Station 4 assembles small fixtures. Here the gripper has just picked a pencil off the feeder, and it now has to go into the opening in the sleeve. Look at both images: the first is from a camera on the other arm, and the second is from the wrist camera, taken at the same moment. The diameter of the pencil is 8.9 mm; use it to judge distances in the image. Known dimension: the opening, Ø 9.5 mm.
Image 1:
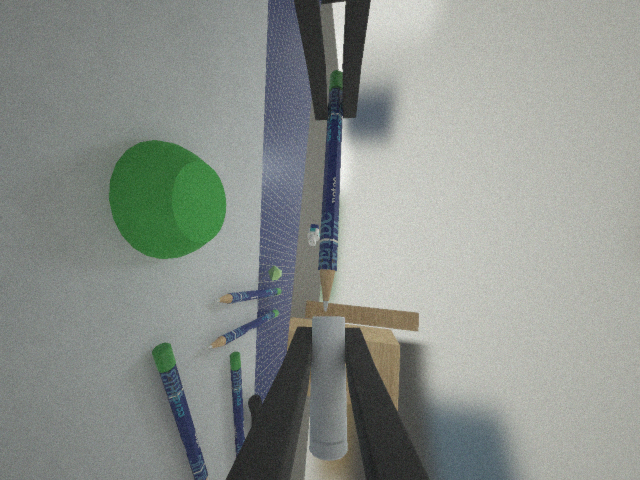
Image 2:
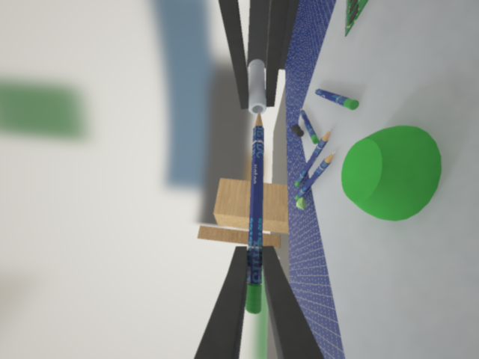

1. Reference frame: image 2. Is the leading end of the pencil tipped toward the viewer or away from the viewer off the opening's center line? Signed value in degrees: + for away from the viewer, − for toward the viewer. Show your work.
If it were straight, the pencil would be seen about 50° from end-on
It's seen about 47° from end-on
Its tail end leans 50 - 47 = 3° toward the viewer, so its leading end points away from the viewer
Answer: +3
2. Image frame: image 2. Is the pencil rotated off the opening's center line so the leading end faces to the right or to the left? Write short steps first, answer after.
Leading end at [259, 110]
50 mm back along its center line: [257, 164]
If it were straight, that would be at [260, 166]
The difference has a component of 3.2 px to the left
At about 1.37 px/mm, that's 3.2 / 1.37 = 2.3 mm
Its tail end leans asin(2.3 / 50) = 3° that way, so its leading end points to the right
Answer: right
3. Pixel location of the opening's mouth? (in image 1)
[328, 316]
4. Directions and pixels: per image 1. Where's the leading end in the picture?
[325, 311]
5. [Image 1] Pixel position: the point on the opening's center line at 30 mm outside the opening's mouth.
[328, 252]
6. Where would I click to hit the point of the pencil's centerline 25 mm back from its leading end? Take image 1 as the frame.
[328, 257]
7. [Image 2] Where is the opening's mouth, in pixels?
[257, 109]
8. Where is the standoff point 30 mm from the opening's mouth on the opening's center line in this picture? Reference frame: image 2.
[258, 140]
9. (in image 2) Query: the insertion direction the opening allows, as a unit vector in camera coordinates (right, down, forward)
[0.01, -0.95, 0.32]
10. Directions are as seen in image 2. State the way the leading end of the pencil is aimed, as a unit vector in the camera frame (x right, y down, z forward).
[0.06, -0.93, 0.36]
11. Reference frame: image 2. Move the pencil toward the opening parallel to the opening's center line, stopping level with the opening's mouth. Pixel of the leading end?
[259, 108]
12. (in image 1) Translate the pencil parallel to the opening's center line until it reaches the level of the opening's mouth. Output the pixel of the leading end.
[325, 316]
